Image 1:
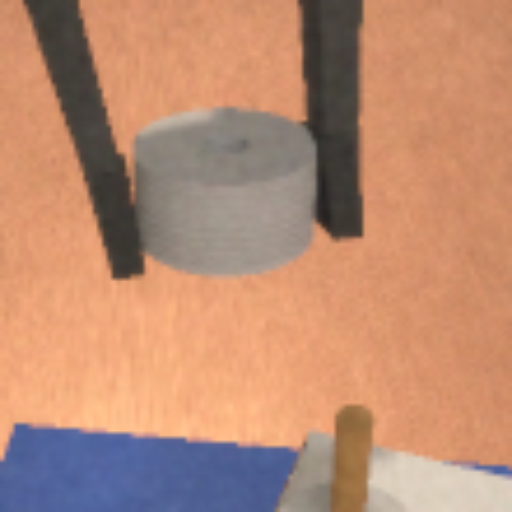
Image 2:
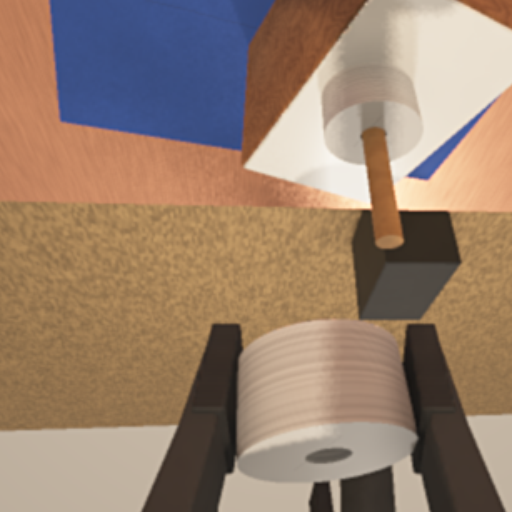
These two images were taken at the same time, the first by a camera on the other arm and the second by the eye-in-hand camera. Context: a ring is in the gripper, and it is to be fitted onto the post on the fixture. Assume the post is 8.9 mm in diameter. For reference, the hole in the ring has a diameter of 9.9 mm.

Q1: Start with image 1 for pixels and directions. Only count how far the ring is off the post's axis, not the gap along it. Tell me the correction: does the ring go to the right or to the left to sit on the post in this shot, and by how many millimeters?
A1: To the right, 28.7 millimeters

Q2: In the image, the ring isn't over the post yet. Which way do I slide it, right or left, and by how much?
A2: Right, 28.7 mm

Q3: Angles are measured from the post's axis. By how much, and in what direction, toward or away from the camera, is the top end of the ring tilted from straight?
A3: 8° away from the camera

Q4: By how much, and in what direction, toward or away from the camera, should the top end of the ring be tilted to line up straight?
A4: 8° toward the camera

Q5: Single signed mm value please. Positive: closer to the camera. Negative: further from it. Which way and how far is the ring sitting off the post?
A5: -15.7

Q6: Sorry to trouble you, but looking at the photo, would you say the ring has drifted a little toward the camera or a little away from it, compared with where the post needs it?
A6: away
